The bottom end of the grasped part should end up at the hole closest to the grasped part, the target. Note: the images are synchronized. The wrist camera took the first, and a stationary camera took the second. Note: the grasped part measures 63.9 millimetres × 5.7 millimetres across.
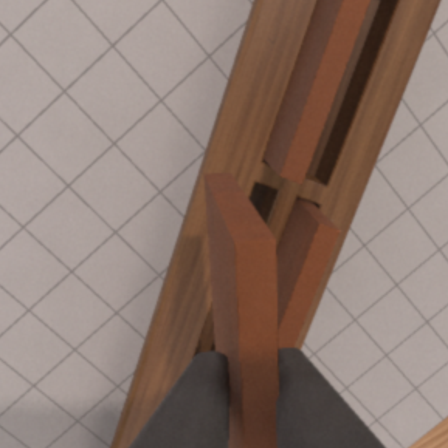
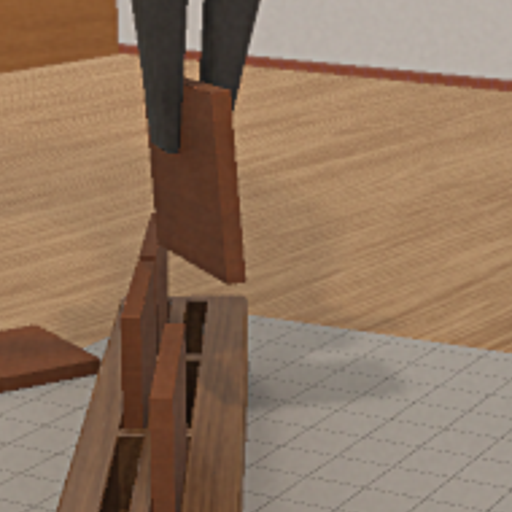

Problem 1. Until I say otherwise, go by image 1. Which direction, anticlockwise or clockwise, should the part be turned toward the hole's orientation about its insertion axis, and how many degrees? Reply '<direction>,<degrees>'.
clockwise,21.5
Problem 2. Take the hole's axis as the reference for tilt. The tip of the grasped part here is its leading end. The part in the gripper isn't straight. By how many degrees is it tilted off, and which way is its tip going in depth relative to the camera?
2.4°, tip toward the camera
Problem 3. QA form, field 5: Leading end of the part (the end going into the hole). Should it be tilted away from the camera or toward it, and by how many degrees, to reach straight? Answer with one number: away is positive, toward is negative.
2.4°
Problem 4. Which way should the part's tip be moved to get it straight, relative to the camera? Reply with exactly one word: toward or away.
away
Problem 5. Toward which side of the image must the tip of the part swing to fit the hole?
Right
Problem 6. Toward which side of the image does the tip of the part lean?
Left
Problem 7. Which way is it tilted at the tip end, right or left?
left
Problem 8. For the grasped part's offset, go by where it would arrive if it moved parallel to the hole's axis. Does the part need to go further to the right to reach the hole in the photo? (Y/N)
Y
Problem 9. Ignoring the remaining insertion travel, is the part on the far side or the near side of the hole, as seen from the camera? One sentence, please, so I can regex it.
It is on the near side.
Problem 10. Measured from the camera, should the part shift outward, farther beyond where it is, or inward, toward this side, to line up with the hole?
Outward
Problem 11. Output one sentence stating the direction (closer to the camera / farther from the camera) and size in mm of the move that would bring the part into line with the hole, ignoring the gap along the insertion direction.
Move it 8.5 mm farther from the camera.
